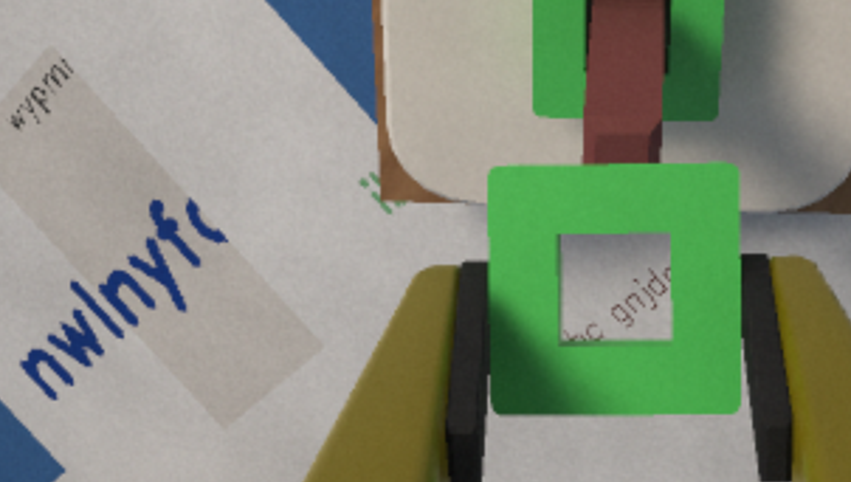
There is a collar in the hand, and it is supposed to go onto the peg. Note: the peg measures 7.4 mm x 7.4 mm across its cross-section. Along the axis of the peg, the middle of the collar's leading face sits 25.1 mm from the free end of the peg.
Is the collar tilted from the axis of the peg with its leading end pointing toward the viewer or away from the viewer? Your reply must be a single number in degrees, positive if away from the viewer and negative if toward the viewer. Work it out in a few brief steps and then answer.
Leading end at (616, 285)
10 mm back along its center line: (613, 292)
If it were straight, that would be at (613, 349)
The difference has a component of 48.9 px toward the viewer
At about 10.86 px/mm, that's 48.9 / 10.86 = 4.5 mm
Its tail end leans asin(4.5 / 10) = 27° that way, so its leading end points away from the viewer
=> 27
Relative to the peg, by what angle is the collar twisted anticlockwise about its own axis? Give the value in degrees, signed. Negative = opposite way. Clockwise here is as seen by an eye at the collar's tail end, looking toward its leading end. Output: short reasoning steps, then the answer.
Across its leading end, its midline runs from (496, 286) to (737, 283)
Matched to the peg, that would run from (496, 281) to (737, 289)
So it's rolled about 2° anticlockwise
=> 2
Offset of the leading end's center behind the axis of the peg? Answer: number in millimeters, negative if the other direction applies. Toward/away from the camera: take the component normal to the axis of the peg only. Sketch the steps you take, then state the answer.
Leading end at (616, 285), peg at (621, 157)
Gap along the axis ≈ 25.1 mm
Pushed straight on, it lands at (622, 149)
Its miss has a component of 8.1 px toward the viewer
Scale that way ≈ 9.56 px/mm
Offset = 8.1 / 9.56 = 0.8 mm
=> -0.8
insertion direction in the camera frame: [0.06, -0.52, 0.85]
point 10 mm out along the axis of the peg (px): (619, 208)
